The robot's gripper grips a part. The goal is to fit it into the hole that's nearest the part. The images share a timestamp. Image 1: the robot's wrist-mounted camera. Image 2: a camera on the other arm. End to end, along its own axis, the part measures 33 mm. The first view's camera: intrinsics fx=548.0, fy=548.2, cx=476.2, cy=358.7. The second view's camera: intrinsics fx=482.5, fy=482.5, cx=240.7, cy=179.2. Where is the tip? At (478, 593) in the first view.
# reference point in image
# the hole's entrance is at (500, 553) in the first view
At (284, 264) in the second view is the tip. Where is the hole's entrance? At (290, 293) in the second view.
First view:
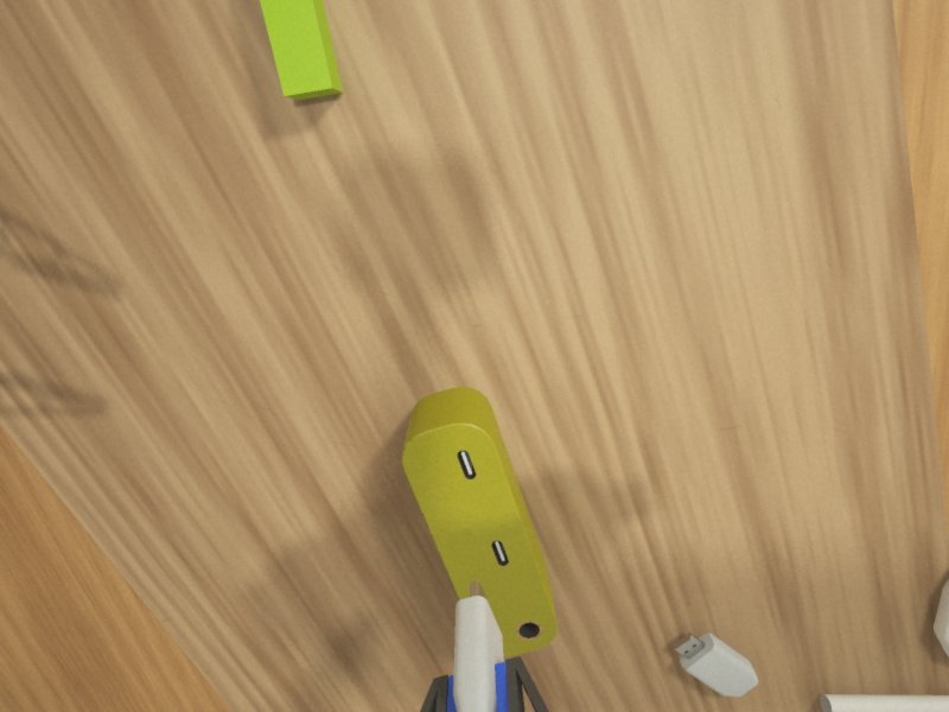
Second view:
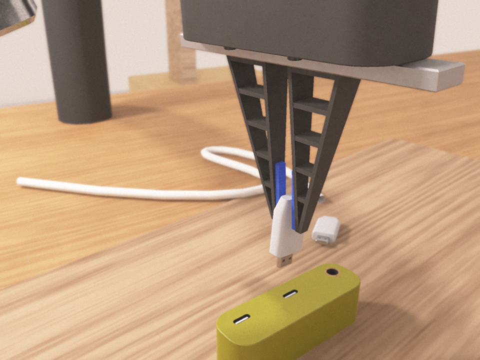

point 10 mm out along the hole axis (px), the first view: (502, 580)
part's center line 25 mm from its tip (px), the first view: (480, 701)
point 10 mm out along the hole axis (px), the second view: (291, 275)
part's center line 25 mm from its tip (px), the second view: (290, 212)
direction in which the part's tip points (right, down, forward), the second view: [-0.07, 0.93, 0.37]
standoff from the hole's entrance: 21.1 mm
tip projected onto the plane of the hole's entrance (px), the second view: (282, 304)
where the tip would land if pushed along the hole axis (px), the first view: (477, 532)
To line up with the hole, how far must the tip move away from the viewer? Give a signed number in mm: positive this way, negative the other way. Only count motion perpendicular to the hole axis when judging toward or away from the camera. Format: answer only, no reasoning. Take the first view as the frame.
+7.3
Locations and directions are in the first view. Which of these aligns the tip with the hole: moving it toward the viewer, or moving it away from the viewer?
away
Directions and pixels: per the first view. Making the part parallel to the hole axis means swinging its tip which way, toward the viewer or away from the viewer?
away
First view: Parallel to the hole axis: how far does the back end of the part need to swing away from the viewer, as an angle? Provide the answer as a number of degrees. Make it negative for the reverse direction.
-4
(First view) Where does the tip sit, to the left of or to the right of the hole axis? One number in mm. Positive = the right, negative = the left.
-5.7
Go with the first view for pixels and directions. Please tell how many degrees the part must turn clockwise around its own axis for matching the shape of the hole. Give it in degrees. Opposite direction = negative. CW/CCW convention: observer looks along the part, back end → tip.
0
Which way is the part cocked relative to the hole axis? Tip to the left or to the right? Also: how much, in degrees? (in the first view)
0°
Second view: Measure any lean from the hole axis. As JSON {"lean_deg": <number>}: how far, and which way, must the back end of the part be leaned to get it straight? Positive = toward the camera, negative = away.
{"lean_deg": 2}
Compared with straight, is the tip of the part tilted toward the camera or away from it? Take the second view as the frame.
The tip is tilted 2° toward the camera.
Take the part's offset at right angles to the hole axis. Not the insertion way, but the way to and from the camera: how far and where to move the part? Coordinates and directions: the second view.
8.6 mm farther from the camera
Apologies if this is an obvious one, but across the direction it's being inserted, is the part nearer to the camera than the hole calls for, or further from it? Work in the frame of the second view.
nearer
